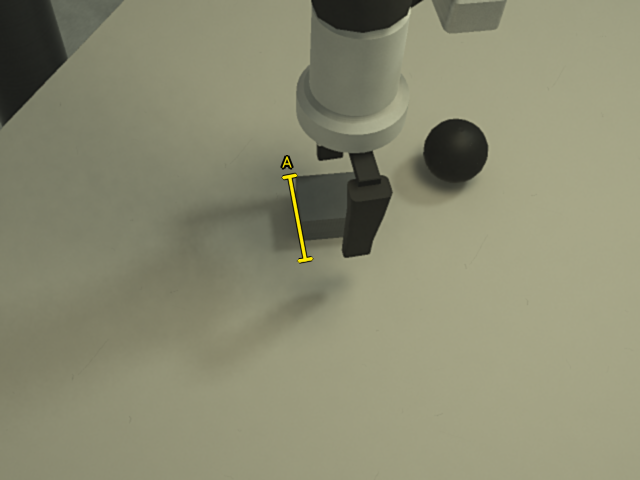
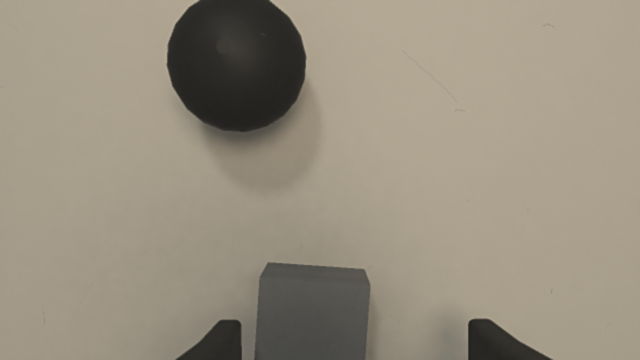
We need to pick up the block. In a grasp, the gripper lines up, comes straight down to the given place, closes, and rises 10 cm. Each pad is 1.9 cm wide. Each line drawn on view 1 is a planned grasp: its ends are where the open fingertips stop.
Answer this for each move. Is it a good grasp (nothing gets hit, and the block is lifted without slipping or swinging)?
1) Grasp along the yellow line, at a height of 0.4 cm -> Yes
